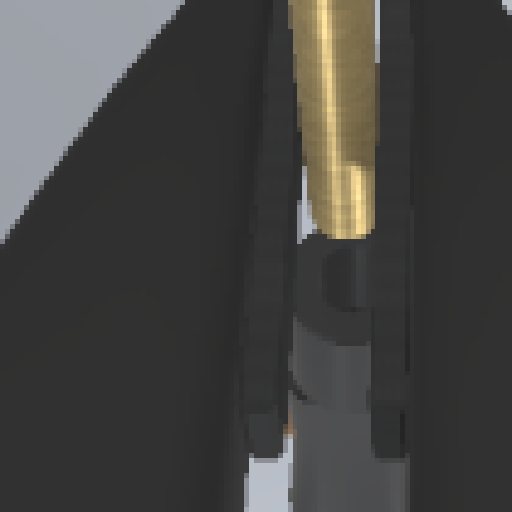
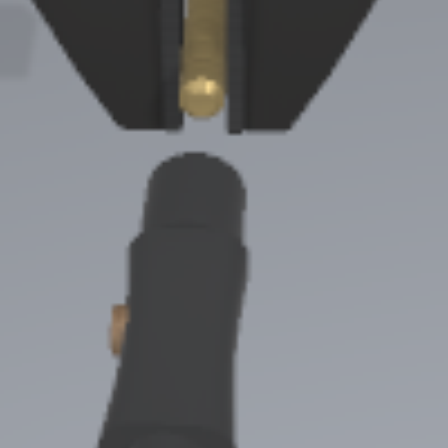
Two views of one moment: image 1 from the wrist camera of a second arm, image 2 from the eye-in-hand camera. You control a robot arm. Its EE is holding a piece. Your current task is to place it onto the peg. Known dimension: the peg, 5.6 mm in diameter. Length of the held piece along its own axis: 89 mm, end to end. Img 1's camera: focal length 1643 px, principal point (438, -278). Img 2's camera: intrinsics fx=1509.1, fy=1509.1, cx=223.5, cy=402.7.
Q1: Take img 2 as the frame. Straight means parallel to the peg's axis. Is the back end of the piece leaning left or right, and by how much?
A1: Left, 2°
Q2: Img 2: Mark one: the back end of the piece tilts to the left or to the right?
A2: left
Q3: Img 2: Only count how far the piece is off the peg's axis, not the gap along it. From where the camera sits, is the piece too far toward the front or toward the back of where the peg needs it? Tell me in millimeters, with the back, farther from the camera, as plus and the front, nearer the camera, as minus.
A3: +2.6 mm
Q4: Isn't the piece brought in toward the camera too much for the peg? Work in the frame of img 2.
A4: No
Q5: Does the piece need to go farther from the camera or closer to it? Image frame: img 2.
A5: Closer to the camera, by 2.6 mm.
